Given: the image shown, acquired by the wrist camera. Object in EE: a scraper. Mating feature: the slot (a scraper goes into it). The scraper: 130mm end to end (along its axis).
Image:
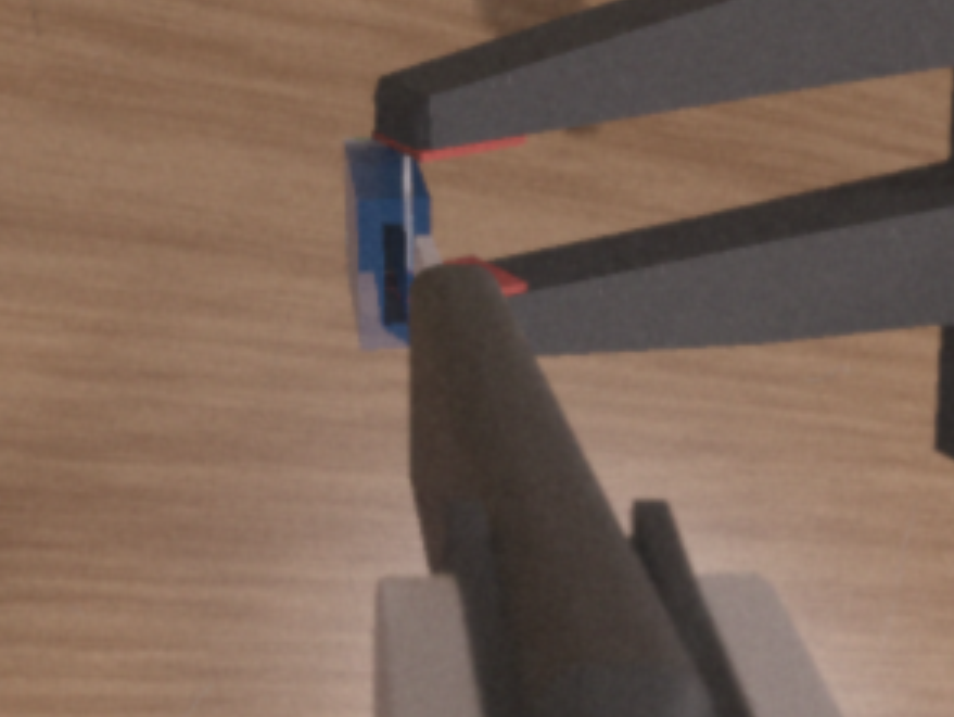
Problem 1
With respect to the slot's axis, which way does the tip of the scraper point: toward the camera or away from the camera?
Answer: away

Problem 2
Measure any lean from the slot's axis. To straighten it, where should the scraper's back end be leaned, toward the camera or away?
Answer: It should be leaned away from the camera.

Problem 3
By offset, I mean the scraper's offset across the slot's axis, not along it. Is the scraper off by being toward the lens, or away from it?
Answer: Toward the lens, 3.5 mm.

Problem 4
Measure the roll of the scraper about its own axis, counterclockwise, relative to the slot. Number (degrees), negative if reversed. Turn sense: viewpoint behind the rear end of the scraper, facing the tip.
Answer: -1
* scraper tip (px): (418, 272)
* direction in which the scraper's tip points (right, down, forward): [-0.03, -0.12, 0.99]
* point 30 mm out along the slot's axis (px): (419, 368)
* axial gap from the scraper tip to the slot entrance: 11.2 mm
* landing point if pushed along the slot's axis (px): (408, 242)
